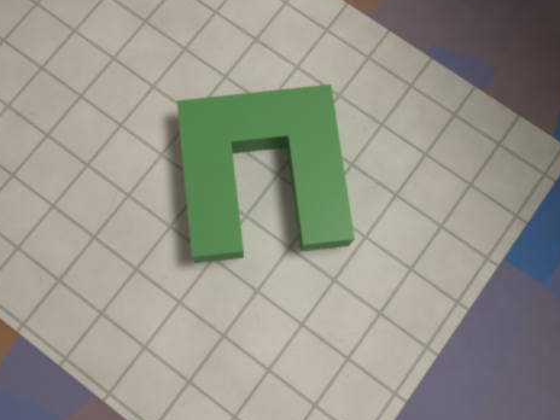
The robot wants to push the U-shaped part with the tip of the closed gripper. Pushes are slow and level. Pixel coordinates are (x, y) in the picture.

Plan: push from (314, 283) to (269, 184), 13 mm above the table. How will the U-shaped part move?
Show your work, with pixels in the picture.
In the picture, it goes mostly up.
The center of mass is at (262, 165).
The push's line passes through the center of mass.
Pushing up, through the center of mass, slides it with almost no turn.
Answer: It slides along with almost no turn.
